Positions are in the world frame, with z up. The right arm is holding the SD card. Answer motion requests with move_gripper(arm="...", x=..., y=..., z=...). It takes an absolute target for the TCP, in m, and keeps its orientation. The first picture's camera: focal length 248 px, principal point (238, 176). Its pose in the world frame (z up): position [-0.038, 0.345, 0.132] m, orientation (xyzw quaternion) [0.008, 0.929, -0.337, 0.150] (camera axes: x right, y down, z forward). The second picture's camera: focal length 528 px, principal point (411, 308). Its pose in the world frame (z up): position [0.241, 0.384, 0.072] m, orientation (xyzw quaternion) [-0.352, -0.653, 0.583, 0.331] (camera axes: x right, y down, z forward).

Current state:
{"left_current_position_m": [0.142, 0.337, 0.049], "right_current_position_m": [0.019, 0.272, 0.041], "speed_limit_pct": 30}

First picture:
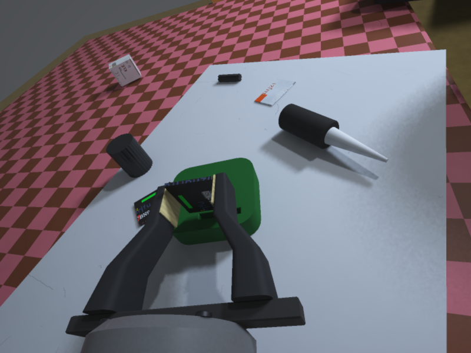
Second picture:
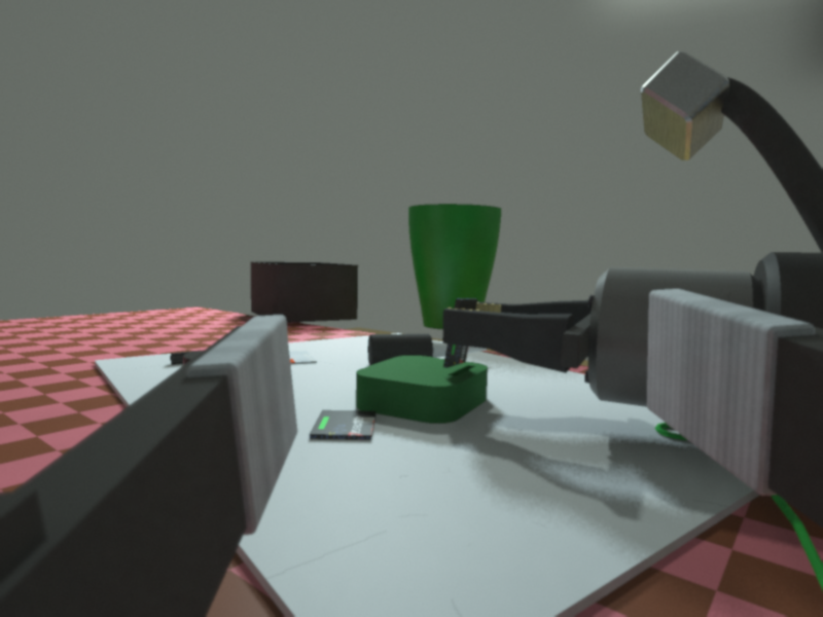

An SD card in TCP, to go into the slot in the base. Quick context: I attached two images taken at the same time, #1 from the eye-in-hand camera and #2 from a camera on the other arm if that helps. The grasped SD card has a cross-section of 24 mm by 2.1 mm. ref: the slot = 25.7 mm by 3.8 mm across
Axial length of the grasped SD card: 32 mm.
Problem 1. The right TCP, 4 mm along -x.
move_gripper(arm="right", x=0.015, y=0.272, z=0.041)
